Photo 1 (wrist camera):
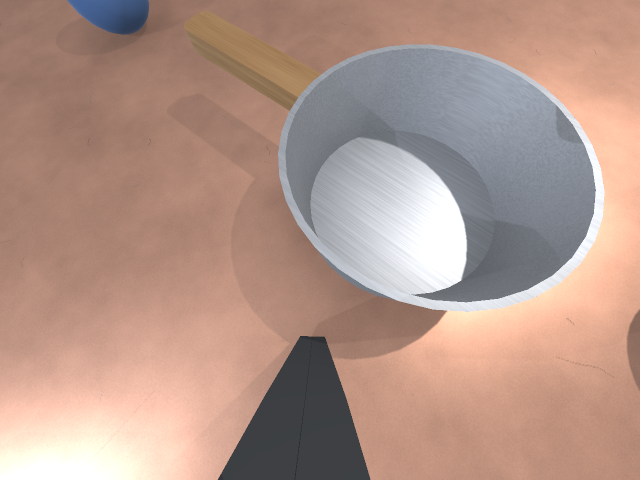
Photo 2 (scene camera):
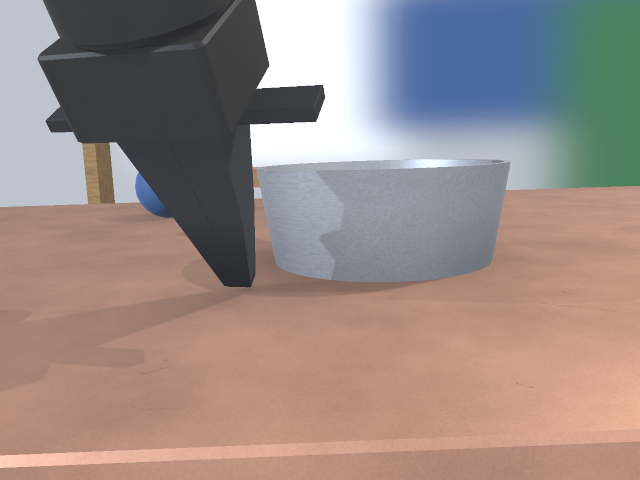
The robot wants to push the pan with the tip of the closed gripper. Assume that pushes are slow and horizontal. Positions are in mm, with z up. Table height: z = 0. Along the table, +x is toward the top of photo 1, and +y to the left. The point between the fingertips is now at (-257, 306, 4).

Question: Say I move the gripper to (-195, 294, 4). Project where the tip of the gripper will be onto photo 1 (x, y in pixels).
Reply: (331, 237)

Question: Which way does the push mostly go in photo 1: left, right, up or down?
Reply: up

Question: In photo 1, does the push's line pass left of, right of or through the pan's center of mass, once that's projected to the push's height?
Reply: Left of it

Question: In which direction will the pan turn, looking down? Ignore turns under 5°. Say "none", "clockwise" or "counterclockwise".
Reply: clockwise
